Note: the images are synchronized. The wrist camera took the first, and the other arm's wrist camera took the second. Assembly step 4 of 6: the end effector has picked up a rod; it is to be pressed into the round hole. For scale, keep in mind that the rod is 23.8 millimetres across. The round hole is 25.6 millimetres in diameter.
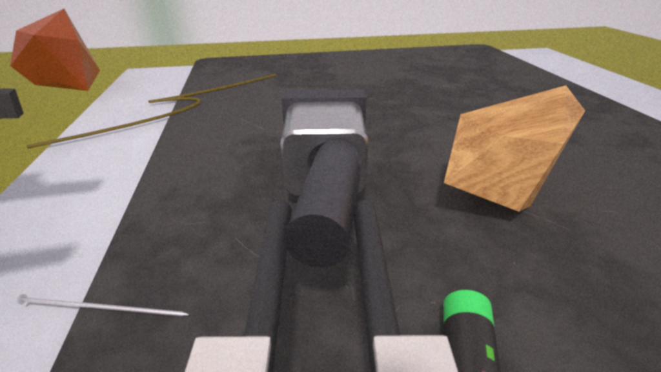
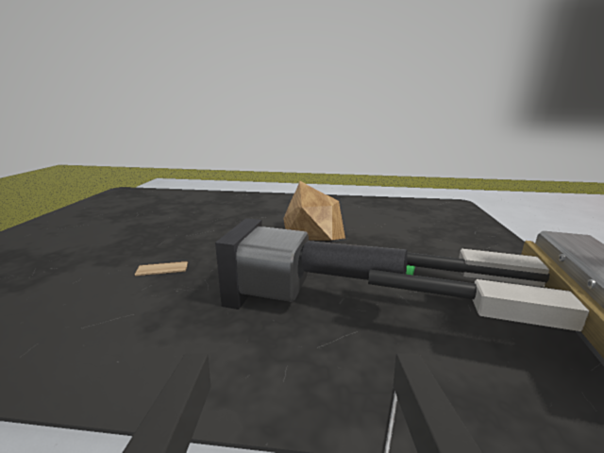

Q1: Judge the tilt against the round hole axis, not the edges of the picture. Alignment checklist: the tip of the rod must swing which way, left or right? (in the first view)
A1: left

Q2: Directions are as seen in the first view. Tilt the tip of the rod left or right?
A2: Left

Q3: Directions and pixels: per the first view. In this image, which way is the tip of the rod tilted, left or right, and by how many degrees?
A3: Right, 8 degrees

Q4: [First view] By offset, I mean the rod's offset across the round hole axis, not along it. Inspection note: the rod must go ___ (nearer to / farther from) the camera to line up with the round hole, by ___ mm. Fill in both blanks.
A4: Farther from, 3 mm

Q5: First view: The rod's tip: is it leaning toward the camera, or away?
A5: away

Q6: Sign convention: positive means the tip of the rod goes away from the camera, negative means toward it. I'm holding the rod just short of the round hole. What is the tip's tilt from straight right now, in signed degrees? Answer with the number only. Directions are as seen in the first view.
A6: 6

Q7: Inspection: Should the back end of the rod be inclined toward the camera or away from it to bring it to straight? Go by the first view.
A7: The back end should be inclined 6° away from the camera.

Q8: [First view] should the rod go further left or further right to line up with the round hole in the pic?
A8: further left
